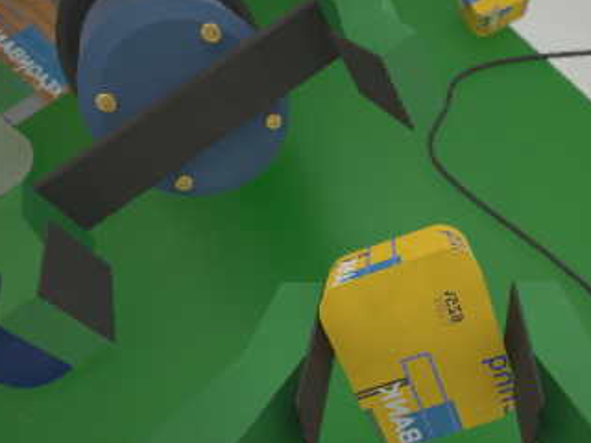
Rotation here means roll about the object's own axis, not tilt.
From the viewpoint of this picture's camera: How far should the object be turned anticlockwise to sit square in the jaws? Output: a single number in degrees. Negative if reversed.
-18

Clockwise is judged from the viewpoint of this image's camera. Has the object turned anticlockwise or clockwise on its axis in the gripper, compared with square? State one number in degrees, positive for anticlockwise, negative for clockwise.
18
